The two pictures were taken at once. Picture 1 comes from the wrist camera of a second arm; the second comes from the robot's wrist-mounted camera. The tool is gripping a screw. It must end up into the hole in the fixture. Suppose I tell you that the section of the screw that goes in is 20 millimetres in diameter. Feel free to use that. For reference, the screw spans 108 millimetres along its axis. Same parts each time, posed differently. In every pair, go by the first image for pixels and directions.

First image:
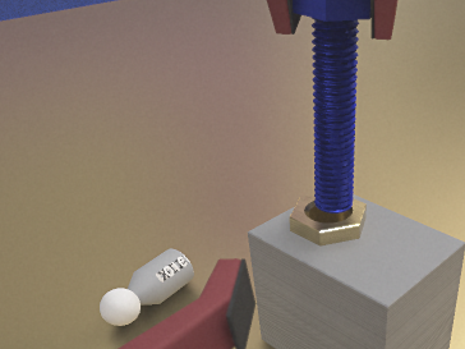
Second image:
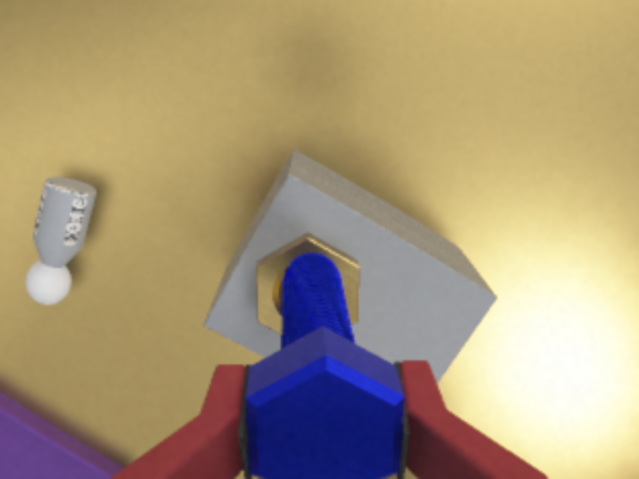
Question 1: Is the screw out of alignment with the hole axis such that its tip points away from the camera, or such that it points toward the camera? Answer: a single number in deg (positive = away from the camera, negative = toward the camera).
0.2
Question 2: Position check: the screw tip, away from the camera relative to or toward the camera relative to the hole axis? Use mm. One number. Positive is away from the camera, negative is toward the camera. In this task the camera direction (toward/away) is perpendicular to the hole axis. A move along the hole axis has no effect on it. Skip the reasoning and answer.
5
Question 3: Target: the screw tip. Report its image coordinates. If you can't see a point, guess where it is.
[333, 204]

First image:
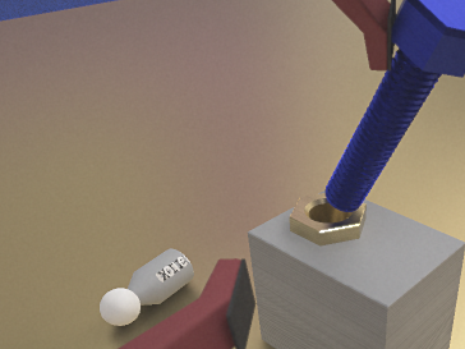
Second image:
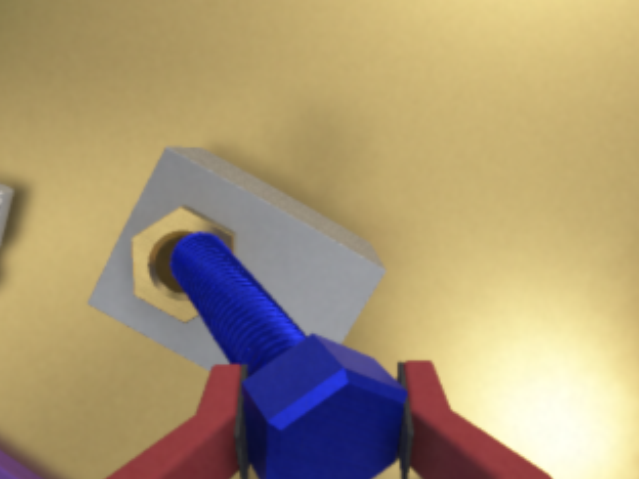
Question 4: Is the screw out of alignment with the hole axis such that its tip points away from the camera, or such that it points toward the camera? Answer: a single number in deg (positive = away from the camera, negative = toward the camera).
19.0
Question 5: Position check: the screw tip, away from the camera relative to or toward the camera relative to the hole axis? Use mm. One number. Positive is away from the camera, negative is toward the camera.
2
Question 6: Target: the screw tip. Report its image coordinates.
[342, 197]

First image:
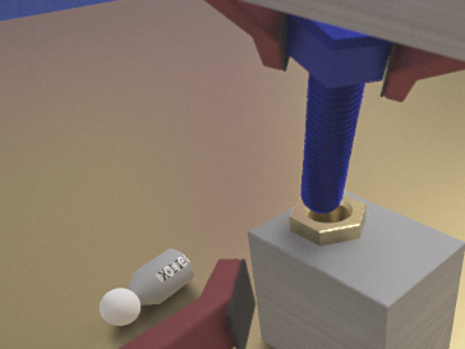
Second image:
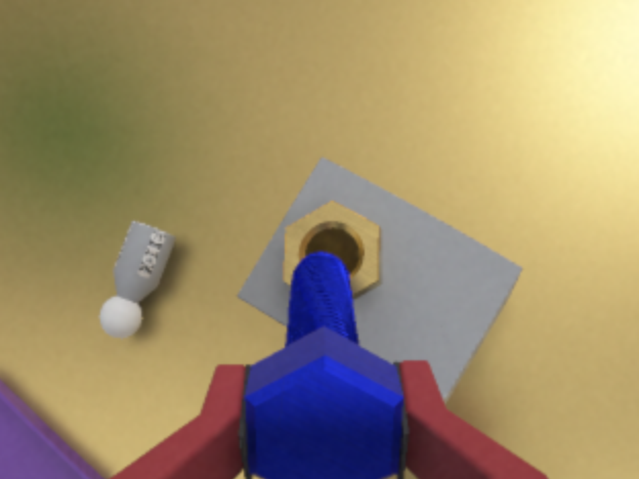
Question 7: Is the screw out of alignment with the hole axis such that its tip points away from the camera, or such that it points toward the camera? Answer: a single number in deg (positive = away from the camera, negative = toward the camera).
29.1
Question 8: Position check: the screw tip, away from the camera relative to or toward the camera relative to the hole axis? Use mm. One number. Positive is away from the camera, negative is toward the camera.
-12
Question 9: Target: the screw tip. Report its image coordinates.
[321, 196]

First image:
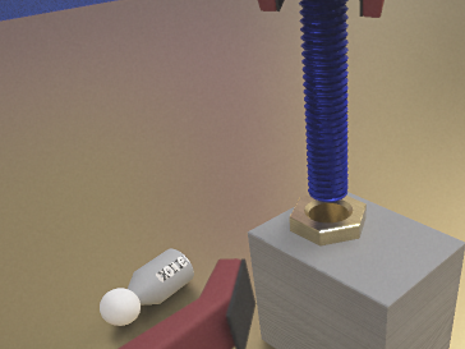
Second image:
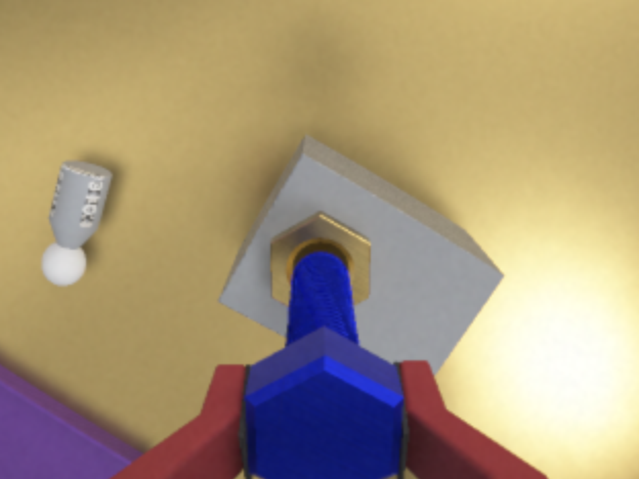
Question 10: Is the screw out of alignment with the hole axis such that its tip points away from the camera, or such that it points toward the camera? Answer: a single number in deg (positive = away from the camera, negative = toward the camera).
0.0
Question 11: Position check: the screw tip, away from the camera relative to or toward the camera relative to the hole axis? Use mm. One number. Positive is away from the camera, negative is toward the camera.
0
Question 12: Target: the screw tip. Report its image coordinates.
[328, 192]

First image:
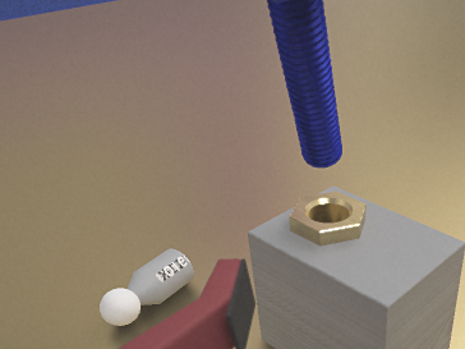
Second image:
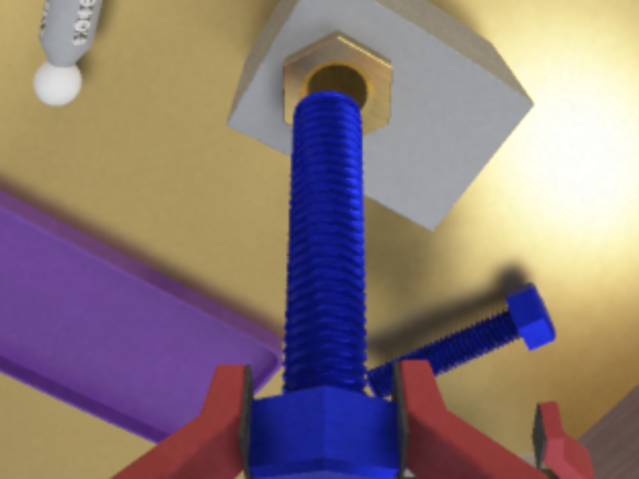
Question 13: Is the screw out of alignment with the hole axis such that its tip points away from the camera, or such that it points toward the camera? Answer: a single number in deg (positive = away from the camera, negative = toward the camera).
23.1
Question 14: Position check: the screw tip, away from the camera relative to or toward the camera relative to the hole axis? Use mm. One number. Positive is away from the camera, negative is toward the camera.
6
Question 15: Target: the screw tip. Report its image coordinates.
[322, 153]
